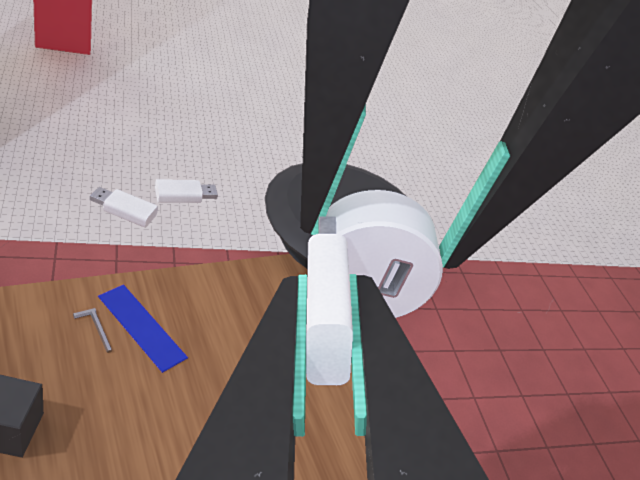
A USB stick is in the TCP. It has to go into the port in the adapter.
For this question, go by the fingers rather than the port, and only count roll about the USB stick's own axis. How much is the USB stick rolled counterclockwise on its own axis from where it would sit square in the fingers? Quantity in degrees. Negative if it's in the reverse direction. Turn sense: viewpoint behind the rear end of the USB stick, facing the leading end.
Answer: -2

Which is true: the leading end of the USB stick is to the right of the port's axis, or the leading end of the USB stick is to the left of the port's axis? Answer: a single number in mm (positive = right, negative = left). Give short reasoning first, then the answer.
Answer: Leading end at (326, 234), port at (394, 278)
Gap along the axis ≈ 2.7 mm
Pushed straight in, it lands at (327, 228)
Its miss has a component of 64.8 px left
Scale that way ≈ 3.62 px/mm
Offset = 64.8 / 3.62 = 17.9 mm
Answer: -17.9

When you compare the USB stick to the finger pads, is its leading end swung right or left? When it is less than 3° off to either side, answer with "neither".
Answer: neither

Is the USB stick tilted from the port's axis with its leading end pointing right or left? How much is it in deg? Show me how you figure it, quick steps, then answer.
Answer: Leading end at (326, 234)
30 mm back along its center line: (328, 311)
If it were straight, that would be at (325, 314)
The difference has a component of 3.1 px right
At about 4.4 px/mm, that's 3.1 / 4.4 = 0.7 mm
Its rear end leans asin(0.7 / 30) = 1° that way, so its leading end points left
Answer: left, 1°

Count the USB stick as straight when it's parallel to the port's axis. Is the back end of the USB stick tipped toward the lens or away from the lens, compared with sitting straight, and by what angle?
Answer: Toward the lens, 2°

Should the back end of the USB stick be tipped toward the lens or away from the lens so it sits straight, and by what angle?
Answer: Away from the lens, 2°

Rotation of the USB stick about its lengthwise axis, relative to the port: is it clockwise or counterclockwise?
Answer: counterclockwise

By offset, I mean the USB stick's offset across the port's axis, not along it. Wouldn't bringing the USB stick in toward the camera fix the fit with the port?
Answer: No

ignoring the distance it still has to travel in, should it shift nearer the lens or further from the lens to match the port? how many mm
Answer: further from the lens, 19.1 mm

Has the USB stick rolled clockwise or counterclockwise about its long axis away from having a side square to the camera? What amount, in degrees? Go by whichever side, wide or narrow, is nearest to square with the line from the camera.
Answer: clockwise, 2°

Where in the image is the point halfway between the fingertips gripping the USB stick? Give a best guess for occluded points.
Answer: (327, 283)

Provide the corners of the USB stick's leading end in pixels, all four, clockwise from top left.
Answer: (318, 215), (336, 215), (334, 252), (318, 252)

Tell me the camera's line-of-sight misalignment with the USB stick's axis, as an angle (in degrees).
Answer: 36°

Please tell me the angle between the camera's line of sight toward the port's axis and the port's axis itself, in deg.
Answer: 42°

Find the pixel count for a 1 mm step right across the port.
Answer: 3.5

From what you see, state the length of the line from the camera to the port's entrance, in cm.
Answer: 18.1 cm

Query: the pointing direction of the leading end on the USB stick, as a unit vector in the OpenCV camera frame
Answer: [0.00, -0.59, 0.81]

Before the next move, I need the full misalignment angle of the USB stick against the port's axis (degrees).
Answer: 2°
